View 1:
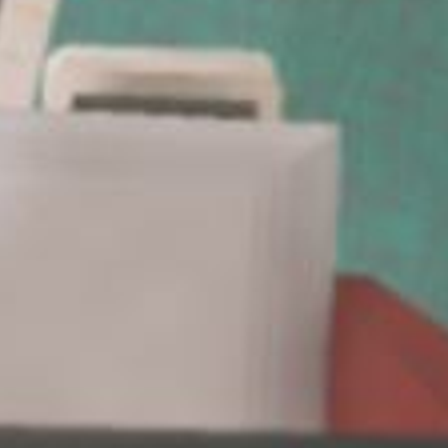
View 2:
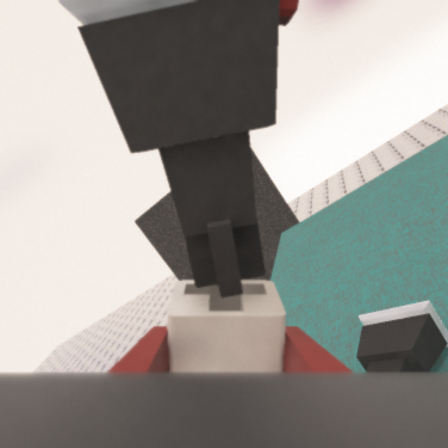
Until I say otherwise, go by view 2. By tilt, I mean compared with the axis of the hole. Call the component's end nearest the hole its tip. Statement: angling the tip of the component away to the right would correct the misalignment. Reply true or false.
false
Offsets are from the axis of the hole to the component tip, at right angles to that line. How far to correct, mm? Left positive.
1.9 mm
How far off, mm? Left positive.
-1.9 mm
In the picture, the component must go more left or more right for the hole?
More left
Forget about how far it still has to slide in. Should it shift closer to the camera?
Yes
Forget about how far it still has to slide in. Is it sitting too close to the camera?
No
